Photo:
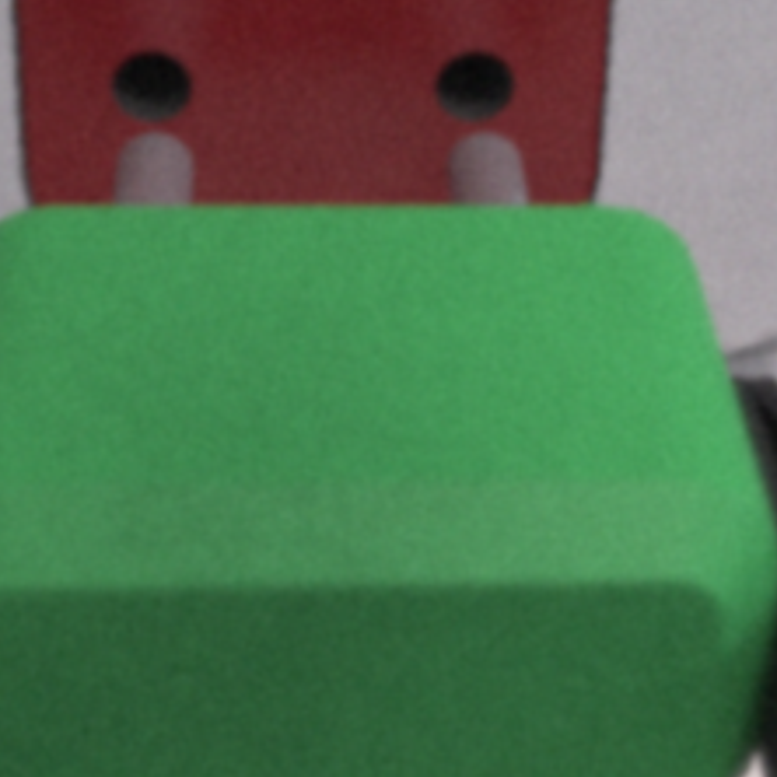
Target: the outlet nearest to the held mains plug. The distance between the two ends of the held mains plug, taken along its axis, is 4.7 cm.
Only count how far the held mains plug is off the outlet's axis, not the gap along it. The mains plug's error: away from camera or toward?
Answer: Away from the camera.

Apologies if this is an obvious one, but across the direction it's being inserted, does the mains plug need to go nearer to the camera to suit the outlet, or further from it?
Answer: nearer

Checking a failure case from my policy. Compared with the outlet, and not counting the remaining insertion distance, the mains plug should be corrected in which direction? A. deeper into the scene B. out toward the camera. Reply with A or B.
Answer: B
